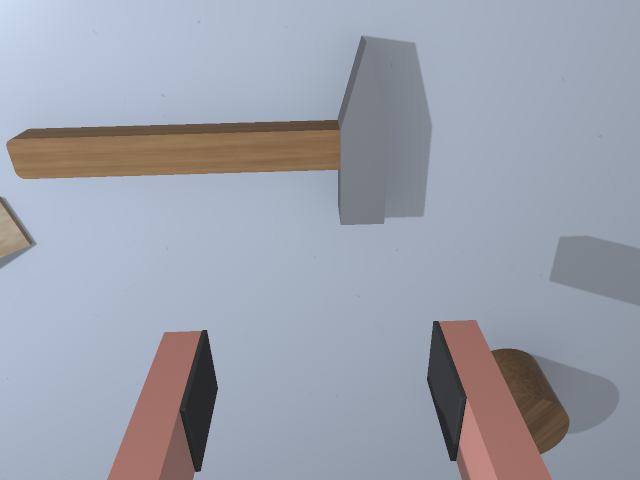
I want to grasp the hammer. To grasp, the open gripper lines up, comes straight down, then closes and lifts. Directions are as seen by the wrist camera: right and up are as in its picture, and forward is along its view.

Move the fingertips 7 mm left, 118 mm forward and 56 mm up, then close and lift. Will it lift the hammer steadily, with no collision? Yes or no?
No

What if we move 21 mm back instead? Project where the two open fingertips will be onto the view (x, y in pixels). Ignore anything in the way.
(193, 381) and (449, 371)

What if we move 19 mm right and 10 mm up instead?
(280, 323) and (496, 315)
